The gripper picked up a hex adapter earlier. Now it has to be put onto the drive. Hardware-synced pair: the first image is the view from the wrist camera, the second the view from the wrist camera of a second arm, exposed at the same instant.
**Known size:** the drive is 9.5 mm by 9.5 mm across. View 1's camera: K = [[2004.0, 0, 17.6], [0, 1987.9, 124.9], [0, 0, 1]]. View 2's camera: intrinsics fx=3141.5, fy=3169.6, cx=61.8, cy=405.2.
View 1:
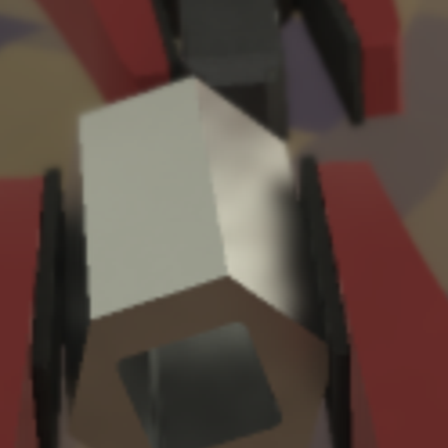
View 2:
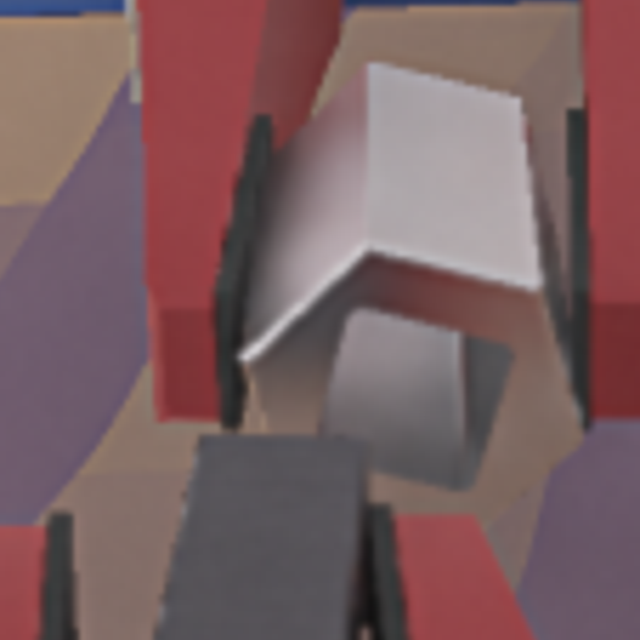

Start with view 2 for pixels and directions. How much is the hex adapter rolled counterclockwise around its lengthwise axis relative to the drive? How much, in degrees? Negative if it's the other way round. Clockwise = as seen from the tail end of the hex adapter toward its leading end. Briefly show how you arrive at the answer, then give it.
Across its leading end, its midline runs from (251, 363) to (573, 441)
Matched to the drive, that would run from (246, 402) to (579, 402)
So it's rolled about 15° counterclockwise
So: 15
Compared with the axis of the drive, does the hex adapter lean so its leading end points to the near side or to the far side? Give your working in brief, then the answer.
Leading end at (412, 402)
30 mm back along its center line: (409, 212)
If it were straight, that would be at (430, 203)
The difference has a component of 11.2 px to the far side
At about 13.92 px/mm, that's 11.2 / 13.92 = 0.8 mm
Its tail end leans asin(0.8 / 30) = 2° that way, so its leading end points to the near side
So: near side
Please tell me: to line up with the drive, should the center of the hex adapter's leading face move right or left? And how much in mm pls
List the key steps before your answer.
Leading end at (412, 402), drive at (287, 496)
Gap along the axis ≈ 12.1 mm
Pushed straight on, it lands at (403, 499)
Its miss has a component of 115.7 px right
Scale that way ≈ 18.18 px/mm
Offset = 115.7 / 18.18 = 6.4 mm
So: 6.4 mm left
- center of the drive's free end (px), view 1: (237, 111)
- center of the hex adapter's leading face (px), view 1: (170, 179)
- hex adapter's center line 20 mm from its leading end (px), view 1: (187, 304)
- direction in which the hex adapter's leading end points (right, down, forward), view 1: [0.00, -0.47, 0.88]
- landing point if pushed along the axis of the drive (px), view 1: (167, 117)
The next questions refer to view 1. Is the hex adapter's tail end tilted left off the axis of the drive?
no
